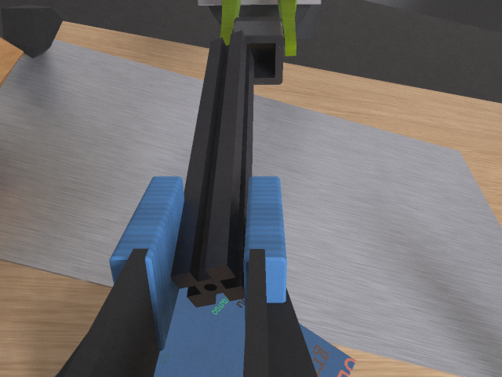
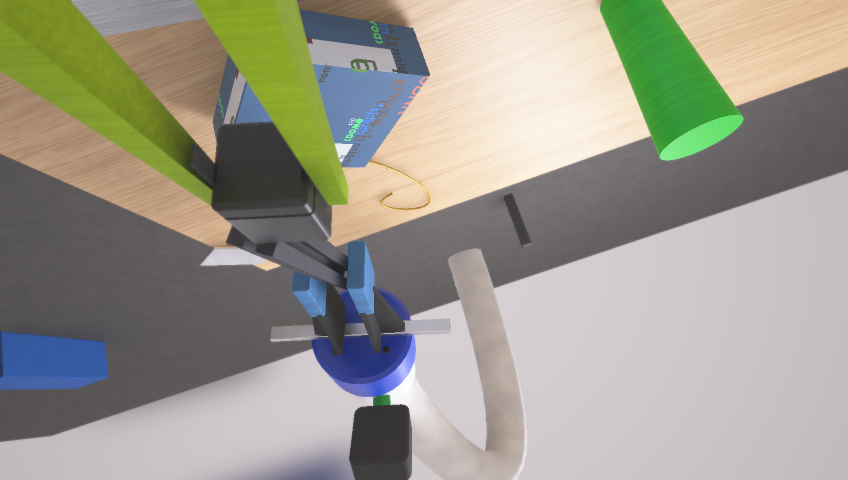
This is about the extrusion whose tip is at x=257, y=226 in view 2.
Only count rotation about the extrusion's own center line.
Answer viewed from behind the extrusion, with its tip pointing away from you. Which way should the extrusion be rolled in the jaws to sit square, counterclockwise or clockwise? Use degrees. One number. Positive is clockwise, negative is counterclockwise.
20

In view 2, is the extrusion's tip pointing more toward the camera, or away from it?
Toward

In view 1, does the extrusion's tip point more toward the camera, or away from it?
Away
